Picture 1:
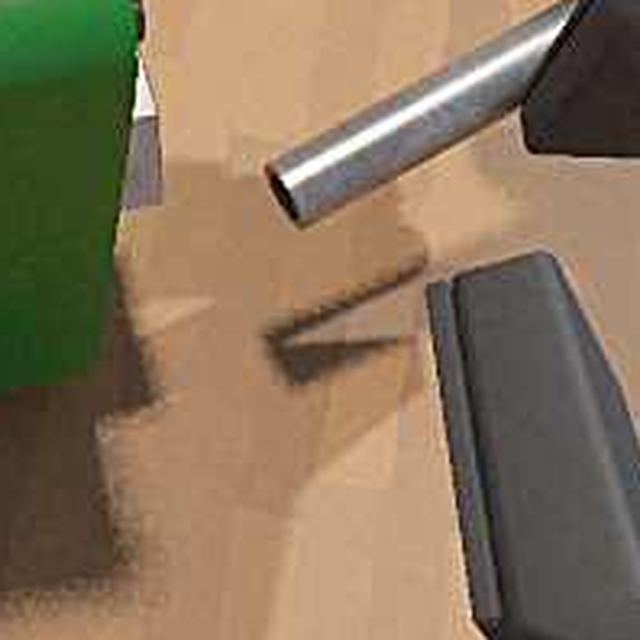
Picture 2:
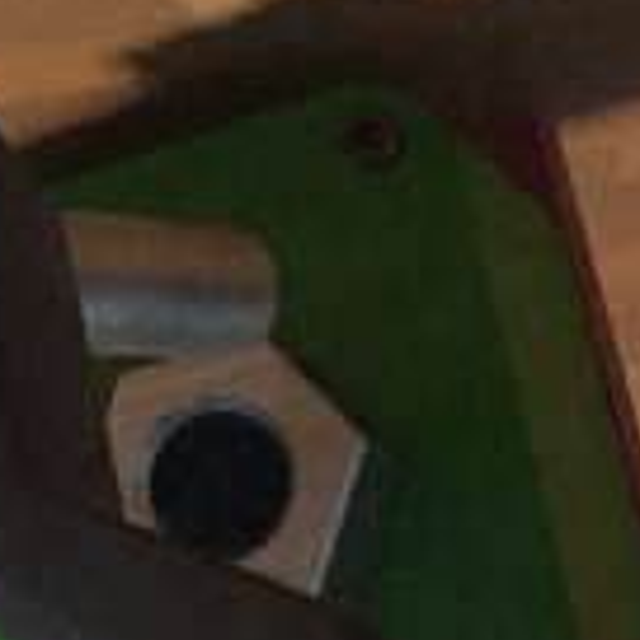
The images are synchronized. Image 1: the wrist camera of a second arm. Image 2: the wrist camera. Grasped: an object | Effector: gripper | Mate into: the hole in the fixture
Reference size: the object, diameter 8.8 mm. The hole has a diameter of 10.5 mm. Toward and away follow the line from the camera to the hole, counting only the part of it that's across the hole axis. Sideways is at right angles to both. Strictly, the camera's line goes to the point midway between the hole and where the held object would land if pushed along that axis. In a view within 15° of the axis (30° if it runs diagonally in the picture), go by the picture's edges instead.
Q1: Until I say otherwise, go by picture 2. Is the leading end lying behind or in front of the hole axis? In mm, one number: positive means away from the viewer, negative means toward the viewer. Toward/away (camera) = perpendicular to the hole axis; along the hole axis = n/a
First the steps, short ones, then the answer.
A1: Picture 2: leading end at (222, 290), hole at (211, 479)
Picture 1: leading end at (284, 197), hole at (139, 118)
Let g be the gap along the axis, d the offset away from picture 2's camera, and s the offset downward in picture 2
s ≈ -11.6 mm
In picture 2 it looks 4.6 mm out along the axis: 0.48 g + 0.88 d + 0.06 s = 4.6
In picture 1 it looks 14.7 mm out along the axis: 0.98 g - 0.18 d + 0.05 s = 14.7
Solving: g = 15.2 mm, d = -2.3 mm
Answer: -2.3
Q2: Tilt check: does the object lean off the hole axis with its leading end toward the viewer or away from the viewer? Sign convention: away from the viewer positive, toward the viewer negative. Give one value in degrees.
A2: -5
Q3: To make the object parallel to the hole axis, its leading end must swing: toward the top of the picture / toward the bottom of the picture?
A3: down
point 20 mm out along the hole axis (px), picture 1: (311, 88)
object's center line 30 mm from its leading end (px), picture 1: (508, 72)
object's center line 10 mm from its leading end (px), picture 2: (120, 285)
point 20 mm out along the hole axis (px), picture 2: (73, 410)
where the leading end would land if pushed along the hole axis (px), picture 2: (318, 351)
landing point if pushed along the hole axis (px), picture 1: (155, 220)
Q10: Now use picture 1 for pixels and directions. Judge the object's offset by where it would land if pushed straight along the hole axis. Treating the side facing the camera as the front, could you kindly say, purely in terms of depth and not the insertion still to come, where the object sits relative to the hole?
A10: Behind it
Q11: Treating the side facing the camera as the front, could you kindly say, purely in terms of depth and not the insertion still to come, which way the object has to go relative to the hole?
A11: Toward the front
